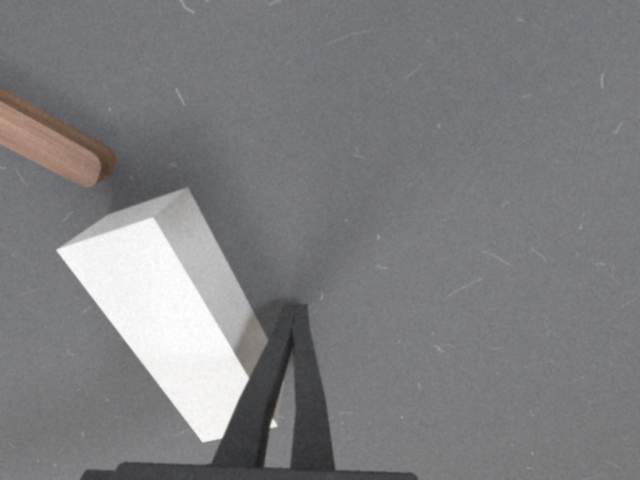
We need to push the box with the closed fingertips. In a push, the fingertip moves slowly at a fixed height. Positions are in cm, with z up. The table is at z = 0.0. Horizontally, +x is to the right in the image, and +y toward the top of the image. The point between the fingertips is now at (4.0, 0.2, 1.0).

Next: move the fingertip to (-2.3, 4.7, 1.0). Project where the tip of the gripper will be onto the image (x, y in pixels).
(165, 240)

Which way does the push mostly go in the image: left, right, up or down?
left

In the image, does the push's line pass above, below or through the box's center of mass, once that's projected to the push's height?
Above it

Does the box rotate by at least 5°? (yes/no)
yes
